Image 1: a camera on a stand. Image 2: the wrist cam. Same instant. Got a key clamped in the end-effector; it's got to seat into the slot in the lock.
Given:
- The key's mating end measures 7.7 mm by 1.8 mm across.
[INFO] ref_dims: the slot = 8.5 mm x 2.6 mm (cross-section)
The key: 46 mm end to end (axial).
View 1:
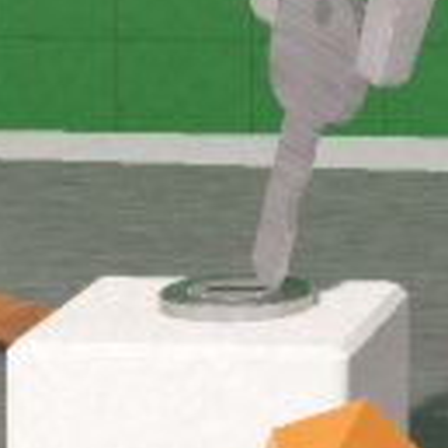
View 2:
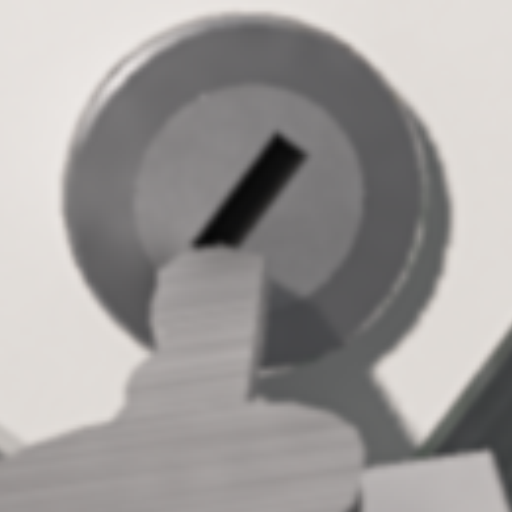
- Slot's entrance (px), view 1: (236, 288)
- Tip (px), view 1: (268, 285)
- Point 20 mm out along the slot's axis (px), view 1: (235, 152)
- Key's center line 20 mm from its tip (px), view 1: (297, 156)
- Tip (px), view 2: (205, 263)
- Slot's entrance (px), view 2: (249, 199)
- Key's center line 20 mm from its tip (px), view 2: (180, 392)
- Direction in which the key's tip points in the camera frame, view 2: [0.00, -0.30, 0.95]
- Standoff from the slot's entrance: 0 mm
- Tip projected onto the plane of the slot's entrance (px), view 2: (203, 261)
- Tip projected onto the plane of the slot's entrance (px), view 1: (268, 289)
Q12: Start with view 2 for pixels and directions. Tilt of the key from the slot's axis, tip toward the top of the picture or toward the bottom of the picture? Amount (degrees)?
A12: 7 degrees up
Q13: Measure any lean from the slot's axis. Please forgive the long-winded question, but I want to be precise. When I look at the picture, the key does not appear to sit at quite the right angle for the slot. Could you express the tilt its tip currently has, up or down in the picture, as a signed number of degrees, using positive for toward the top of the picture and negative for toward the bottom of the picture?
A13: +7°
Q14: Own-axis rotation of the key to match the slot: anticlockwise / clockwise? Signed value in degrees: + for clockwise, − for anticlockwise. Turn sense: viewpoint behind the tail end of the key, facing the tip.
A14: -42
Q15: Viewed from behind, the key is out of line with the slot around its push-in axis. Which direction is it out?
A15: Clockwise
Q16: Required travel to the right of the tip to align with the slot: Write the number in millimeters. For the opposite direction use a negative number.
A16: 3
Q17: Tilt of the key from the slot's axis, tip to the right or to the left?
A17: Right
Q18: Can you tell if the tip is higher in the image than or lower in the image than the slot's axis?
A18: Lower
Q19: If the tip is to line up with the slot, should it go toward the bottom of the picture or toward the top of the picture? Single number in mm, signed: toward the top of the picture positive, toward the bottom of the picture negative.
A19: 4
